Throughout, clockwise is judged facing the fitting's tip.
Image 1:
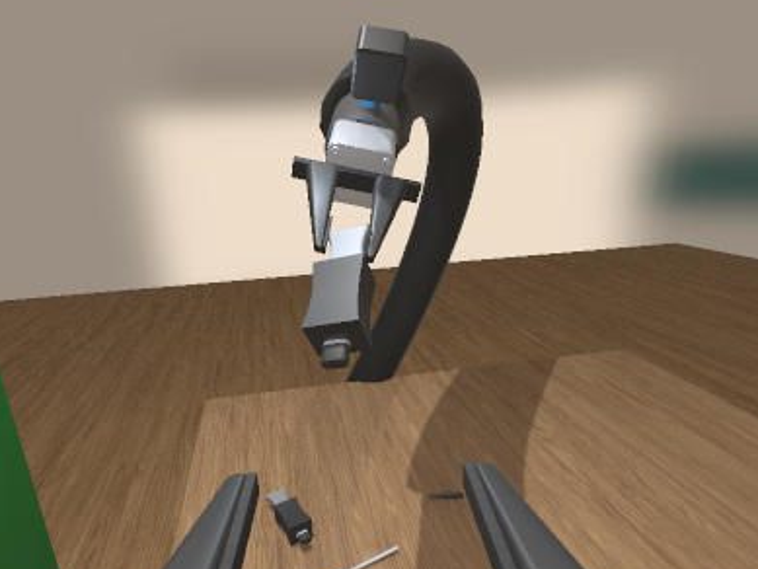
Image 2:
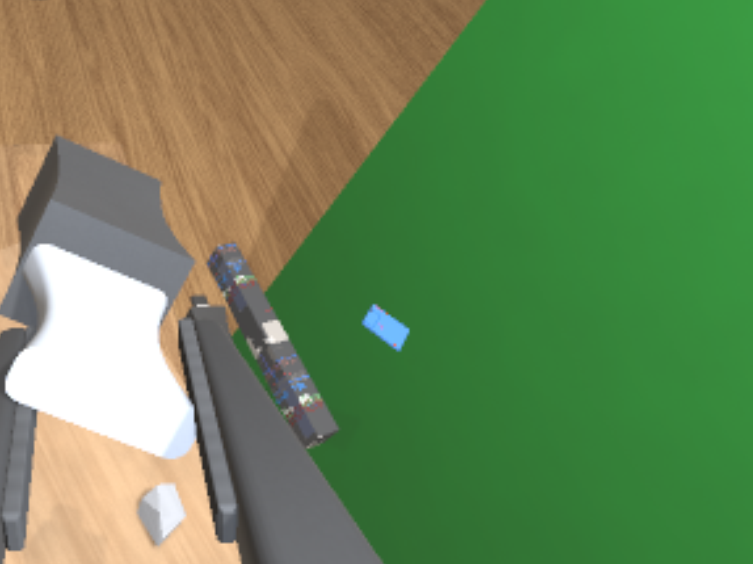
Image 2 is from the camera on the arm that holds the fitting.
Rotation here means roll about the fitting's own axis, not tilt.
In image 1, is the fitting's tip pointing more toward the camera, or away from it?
toward
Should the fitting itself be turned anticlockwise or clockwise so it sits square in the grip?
clockwise
